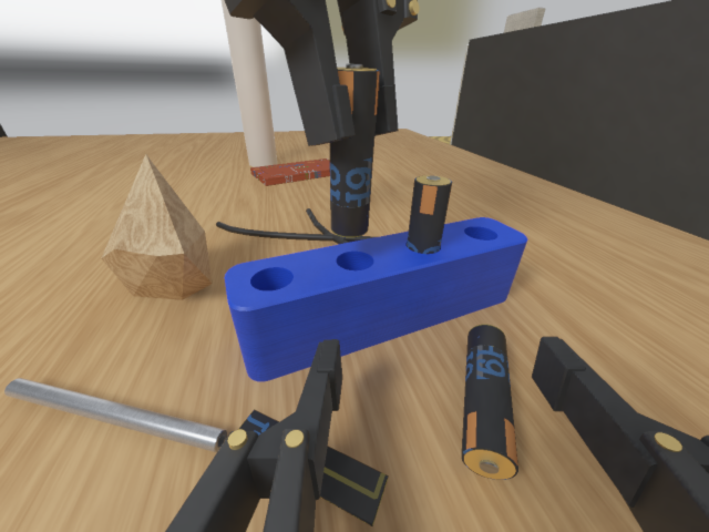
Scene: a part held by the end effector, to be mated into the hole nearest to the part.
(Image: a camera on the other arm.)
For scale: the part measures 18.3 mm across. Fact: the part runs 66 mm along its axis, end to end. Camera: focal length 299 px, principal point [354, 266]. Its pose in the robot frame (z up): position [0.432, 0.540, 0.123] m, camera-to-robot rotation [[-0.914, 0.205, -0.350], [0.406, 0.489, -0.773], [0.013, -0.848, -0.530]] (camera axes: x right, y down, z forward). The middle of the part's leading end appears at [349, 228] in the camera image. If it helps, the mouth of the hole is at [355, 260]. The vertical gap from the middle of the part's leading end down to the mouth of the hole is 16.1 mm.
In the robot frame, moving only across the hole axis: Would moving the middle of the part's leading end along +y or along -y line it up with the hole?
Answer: +y
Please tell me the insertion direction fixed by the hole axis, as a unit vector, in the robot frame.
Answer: [0.00, 0.00, -1.00]
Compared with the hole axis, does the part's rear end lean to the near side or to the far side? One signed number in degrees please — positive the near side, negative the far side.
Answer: 4
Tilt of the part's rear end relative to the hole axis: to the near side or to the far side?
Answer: Near side
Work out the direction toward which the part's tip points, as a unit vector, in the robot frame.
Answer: [-0.01, -0.07, -1.00]
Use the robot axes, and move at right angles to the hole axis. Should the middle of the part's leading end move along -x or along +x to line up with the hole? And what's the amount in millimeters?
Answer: -x, 1.5 mm
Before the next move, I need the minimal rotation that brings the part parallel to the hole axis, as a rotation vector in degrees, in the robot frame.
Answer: [4, 0, 0]
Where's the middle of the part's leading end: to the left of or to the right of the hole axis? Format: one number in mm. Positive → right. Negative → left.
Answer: -2.9
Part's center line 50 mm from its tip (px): [352, 115]
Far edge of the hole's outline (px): [354, 251]
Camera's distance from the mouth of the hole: 15.1 cm
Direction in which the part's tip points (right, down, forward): [-0.03, 0.81, 0.59]
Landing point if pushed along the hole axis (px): [349, 257]
